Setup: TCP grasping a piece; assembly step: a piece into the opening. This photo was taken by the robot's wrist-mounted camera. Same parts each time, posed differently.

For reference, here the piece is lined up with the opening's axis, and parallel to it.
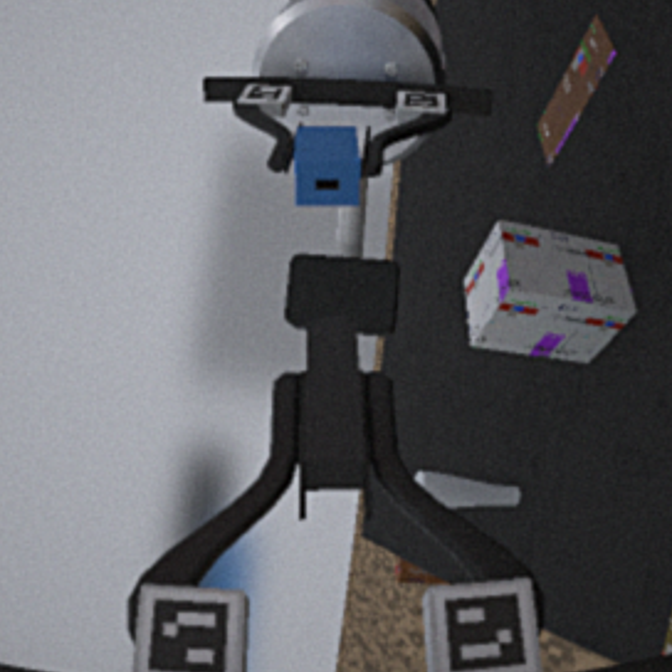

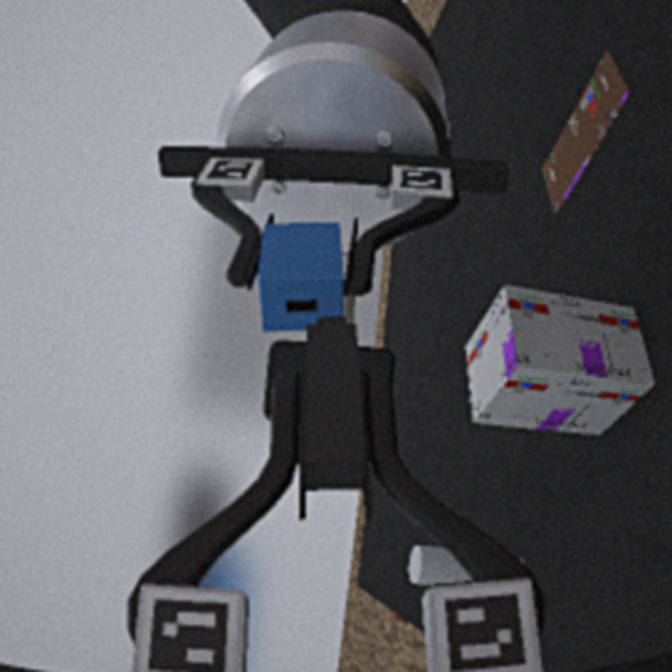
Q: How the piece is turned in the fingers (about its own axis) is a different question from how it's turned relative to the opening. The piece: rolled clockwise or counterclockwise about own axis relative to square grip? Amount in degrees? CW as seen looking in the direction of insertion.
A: 0.0°
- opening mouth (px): [301, 306]
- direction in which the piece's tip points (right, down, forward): [0.00, -0.63, 0.78]
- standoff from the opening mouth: 7.4 mm

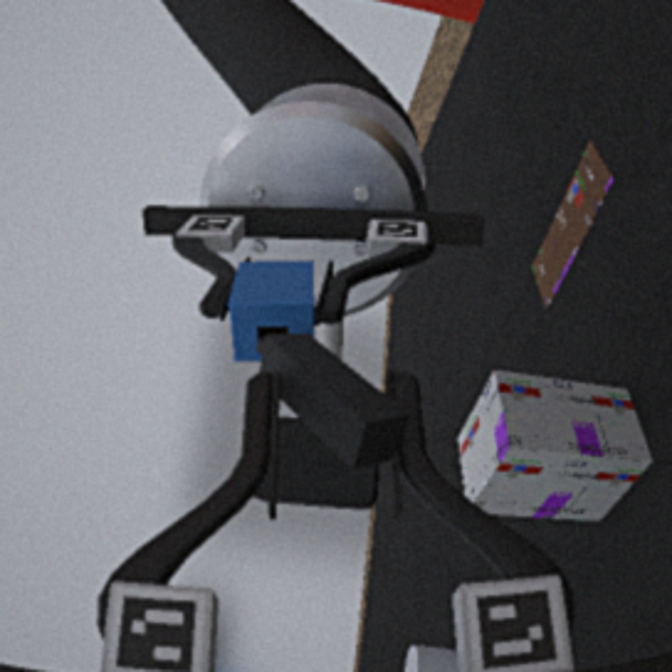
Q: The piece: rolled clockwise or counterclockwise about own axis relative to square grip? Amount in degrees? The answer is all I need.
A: 14.6° clockwise
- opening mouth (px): [272, 333]
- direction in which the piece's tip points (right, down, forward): [-0.54, -0.37, 0.76]
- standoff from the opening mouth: 6.1 mm

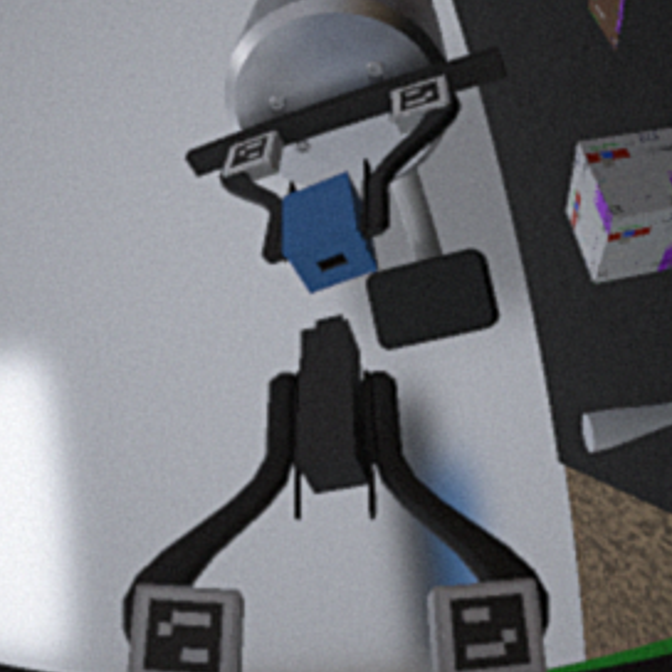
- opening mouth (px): [332, 262]
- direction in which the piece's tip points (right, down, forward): [0.00, -0.63, 0.78]
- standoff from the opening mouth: 22.2 mm

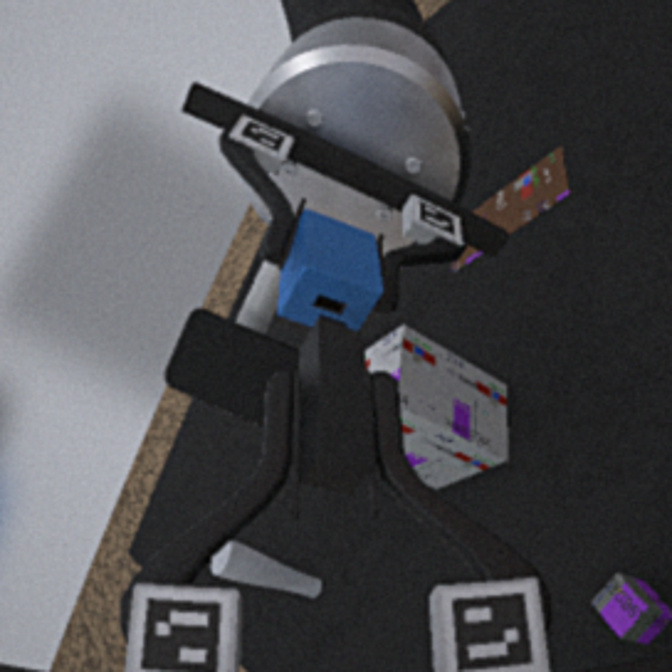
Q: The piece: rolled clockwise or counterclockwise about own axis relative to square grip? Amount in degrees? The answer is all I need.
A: 25.1° clockwise
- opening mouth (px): [329, 305]
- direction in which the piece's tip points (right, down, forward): [-0.01, -0.62, 0.79]
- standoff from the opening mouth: 5.9 mm

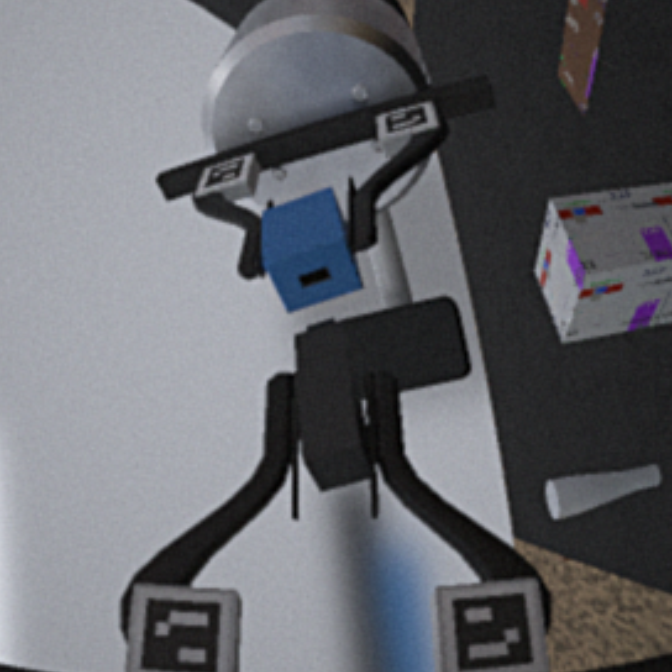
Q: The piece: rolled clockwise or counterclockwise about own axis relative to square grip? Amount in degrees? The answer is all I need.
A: 18.3° counterclockwise
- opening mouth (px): [314, 277]
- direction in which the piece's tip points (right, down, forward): [-0.07, -0.57, 0.82]
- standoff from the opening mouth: 11.2 mm

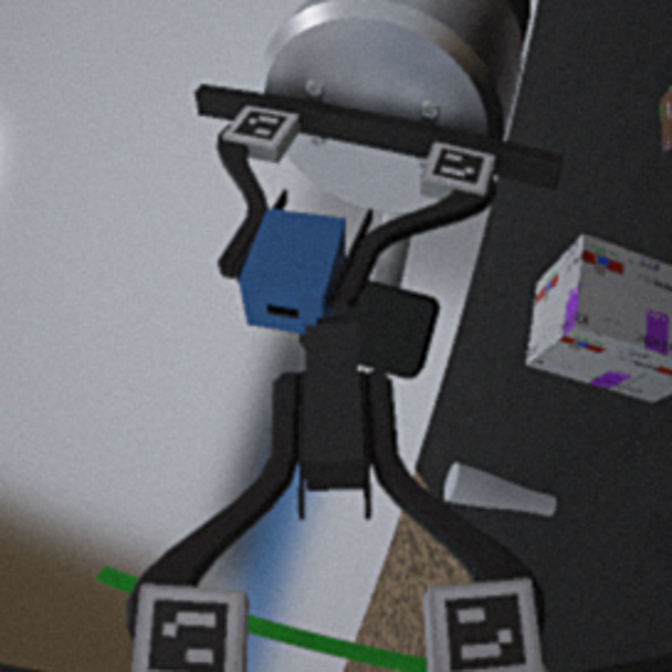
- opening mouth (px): [282, 311]
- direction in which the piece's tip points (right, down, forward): [0.00, -0.63, 0.78]
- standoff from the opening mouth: 1.1 mm

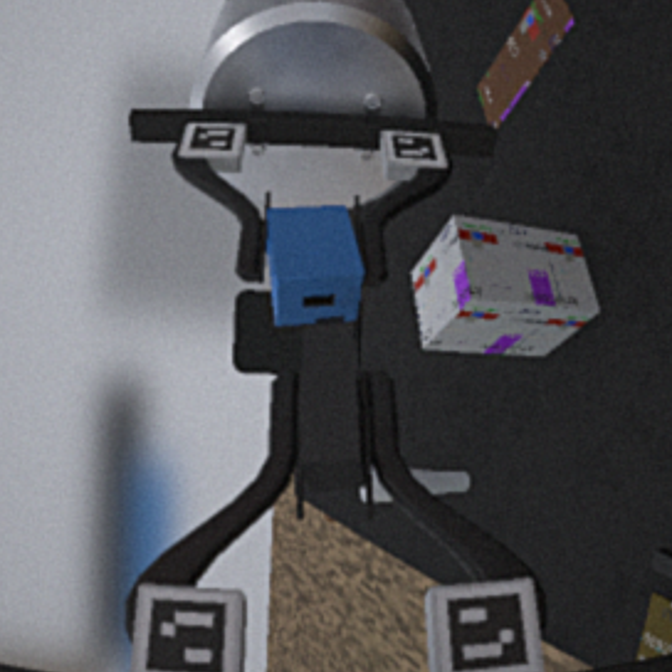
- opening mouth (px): [319, 301]
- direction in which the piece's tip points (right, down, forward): [0.00, -0.63, 0.78]
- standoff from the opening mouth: 6.0 mm
